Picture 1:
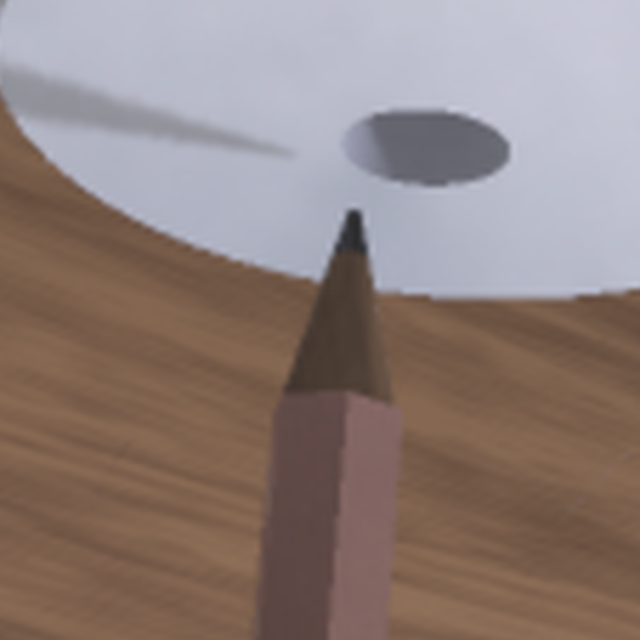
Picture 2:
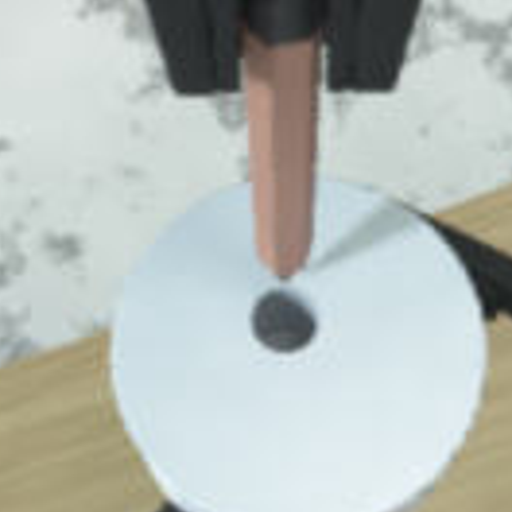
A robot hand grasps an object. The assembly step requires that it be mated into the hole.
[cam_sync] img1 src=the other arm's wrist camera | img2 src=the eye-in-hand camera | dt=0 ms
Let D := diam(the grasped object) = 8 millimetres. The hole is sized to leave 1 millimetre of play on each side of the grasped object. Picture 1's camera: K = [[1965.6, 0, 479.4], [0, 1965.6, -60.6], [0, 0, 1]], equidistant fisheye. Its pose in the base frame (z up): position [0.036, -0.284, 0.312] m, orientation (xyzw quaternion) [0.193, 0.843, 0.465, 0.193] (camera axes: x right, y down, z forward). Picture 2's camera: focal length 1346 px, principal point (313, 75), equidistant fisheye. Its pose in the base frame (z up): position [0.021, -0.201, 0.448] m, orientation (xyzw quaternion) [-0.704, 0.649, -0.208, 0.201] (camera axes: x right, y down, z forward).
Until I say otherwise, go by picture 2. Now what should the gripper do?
Move the object 5.2 mm nearer to the camera. Then push it straight in.
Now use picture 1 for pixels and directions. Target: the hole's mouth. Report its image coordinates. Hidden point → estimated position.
(425, 149)
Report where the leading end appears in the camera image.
(354, 211)
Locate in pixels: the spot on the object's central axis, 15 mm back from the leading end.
(333, 448)
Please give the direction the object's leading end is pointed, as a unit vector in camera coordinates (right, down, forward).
[0.05, -0.84, 0.54]
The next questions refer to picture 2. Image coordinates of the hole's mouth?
(285, 320)
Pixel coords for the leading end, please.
(284, 280)
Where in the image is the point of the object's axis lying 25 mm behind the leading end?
(284, 218)
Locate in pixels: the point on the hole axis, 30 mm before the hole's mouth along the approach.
(283, 252)
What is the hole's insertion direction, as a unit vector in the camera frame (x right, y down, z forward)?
[-0.01, 0.45, 0.89]
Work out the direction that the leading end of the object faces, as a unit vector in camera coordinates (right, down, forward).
[-0.02, 0.46, 0.89]
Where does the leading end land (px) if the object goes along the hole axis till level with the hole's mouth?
(284, 286)
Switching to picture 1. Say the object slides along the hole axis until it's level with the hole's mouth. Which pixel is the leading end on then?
(357, 168)
